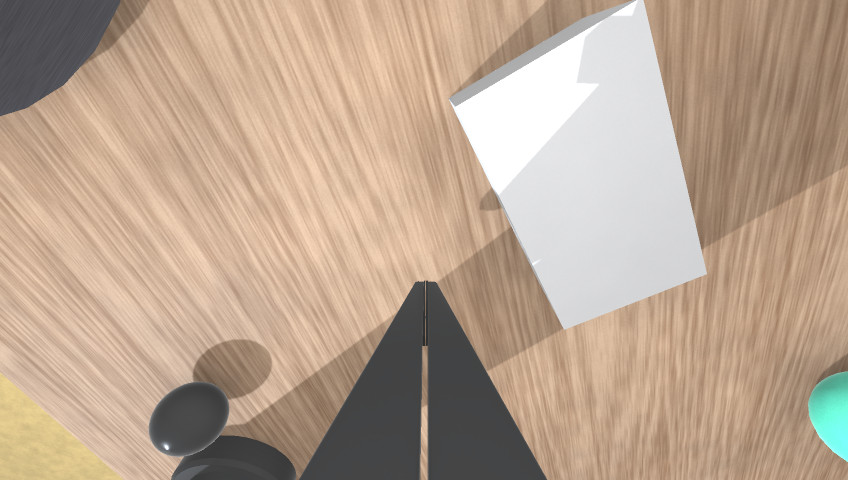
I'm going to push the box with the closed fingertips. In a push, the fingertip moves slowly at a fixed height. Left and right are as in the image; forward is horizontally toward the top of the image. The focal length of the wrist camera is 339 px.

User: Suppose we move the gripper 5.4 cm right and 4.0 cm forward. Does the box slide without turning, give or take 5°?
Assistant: Yes

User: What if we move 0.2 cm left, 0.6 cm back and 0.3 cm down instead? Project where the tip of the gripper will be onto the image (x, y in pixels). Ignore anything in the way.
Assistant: [421, 291]

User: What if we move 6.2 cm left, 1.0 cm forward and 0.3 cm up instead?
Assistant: [288, 268]

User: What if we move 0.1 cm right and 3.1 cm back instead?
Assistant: [427, 336]
